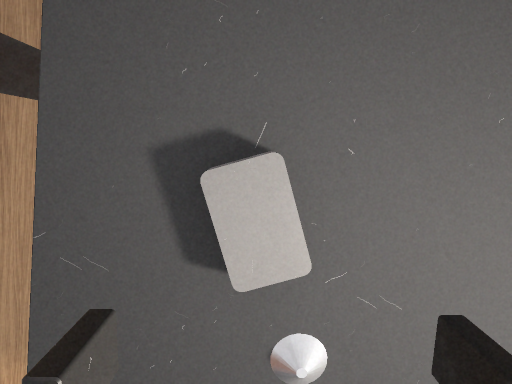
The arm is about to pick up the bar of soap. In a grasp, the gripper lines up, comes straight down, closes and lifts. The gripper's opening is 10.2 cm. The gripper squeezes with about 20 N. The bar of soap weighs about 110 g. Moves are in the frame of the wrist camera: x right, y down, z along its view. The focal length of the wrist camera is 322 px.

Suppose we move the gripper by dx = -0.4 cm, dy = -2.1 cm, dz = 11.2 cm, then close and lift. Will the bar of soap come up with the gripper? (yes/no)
no
